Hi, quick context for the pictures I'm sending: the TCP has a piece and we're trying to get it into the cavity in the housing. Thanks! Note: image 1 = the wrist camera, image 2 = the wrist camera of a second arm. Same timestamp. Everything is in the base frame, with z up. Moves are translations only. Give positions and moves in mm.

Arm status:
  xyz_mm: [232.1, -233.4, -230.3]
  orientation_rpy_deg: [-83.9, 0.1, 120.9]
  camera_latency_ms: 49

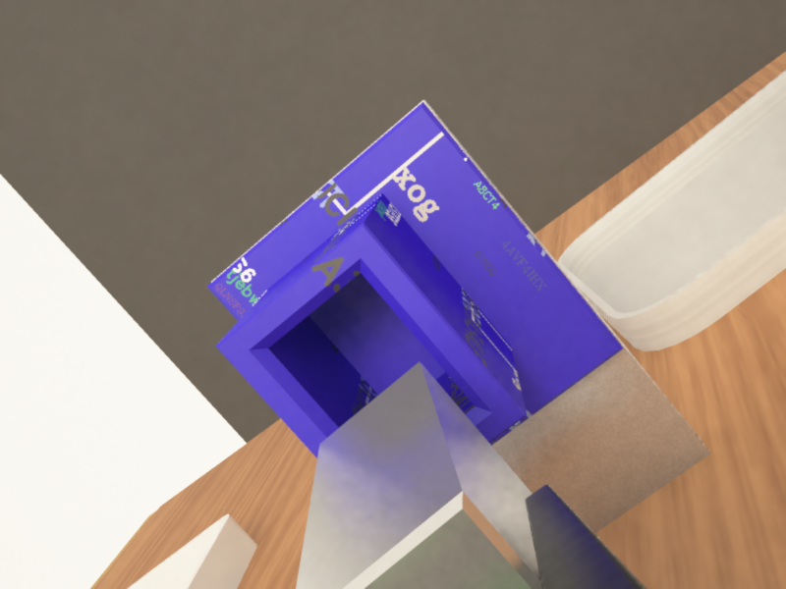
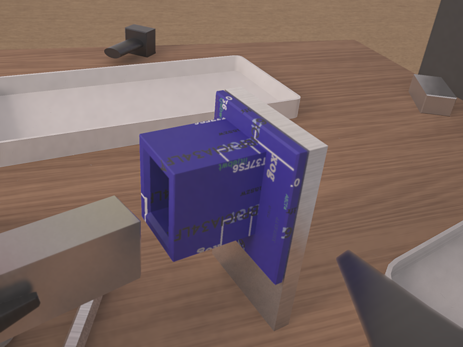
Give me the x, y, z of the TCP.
[232.1, -233.4, -230.3]

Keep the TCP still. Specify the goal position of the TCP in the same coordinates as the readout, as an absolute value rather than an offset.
[232.1, -233.4, -230.3]

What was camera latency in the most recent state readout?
49 ms
